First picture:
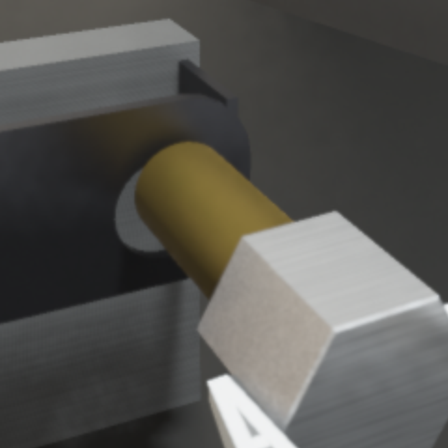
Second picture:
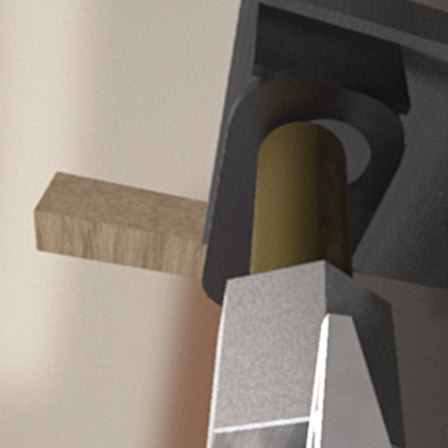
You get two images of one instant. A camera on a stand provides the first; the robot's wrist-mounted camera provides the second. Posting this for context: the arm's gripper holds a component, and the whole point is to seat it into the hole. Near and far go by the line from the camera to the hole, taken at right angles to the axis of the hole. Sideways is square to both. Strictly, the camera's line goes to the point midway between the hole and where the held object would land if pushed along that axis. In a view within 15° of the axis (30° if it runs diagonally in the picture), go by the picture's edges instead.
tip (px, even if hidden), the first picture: (178, 186)
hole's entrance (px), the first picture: (167, 208)
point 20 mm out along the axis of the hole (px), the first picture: (201, 244)
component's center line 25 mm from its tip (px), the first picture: (222, 231)
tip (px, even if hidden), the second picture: (302, 157)
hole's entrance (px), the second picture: (323, 162)
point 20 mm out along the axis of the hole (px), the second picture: (324, 211)
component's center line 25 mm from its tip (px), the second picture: (302, 220)
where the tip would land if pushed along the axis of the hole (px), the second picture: (302, 151)
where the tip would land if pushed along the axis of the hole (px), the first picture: (174, 182)
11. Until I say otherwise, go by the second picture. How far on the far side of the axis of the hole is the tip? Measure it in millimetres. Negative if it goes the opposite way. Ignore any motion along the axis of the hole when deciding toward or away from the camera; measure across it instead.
-3.9
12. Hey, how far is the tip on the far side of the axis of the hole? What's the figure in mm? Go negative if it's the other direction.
-3.9
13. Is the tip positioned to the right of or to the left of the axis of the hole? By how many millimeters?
5.9 mm left
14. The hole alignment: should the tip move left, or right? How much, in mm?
5.9 mm right
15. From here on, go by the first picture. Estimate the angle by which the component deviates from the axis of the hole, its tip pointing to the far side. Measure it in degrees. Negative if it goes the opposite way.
0.0
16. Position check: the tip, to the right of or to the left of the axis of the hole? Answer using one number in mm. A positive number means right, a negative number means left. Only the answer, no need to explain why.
+5.7
